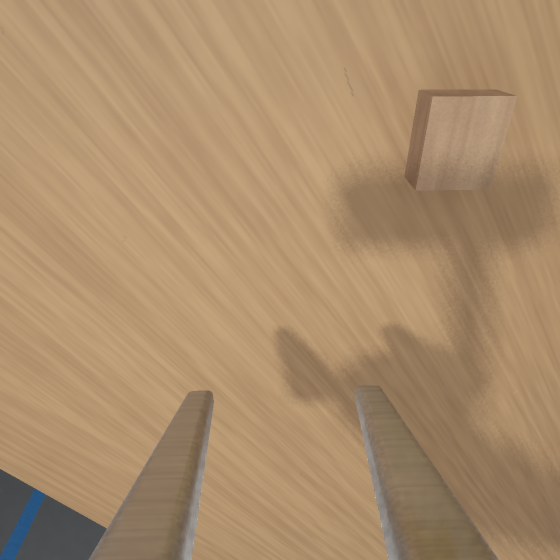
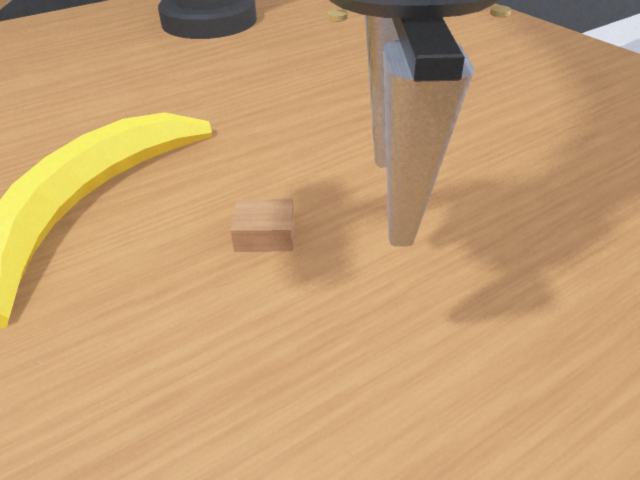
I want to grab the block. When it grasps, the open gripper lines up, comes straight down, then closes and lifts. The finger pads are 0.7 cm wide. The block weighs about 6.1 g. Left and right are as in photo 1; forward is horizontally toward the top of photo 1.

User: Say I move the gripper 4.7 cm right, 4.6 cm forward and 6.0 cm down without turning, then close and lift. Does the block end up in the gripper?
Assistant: No.

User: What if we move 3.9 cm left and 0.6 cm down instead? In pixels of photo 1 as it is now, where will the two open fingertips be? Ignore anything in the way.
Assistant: (82, 384) and (219, 379)

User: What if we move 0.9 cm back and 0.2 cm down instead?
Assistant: (216, 413) and (351, 409)

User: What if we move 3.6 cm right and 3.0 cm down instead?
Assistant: (329, 327) and (444, 323)

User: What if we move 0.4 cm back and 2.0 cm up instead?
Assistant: (205, 471) and (367, 466)
